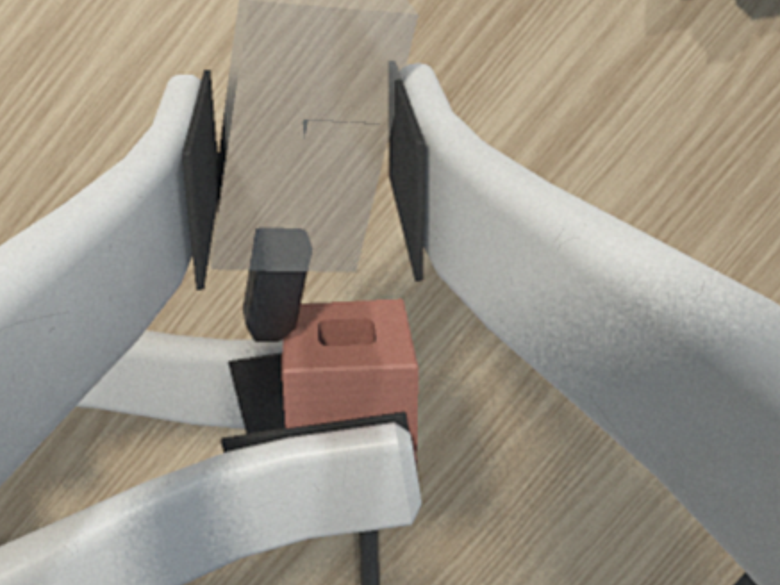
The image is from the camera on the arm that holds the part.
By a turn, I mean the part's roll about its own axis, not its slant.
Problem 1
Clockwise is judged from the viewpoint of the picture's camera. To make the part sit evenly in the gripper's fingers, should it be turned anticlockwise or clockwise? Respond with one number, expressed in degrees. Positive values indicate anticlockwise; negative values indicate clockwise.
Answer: -9.5

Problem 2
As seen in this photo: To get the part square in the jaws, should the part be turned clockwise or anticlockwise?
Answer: clockwise

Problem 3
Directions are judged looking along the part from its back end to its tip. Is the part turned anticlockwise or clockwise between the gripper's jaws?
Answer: anticlockwise
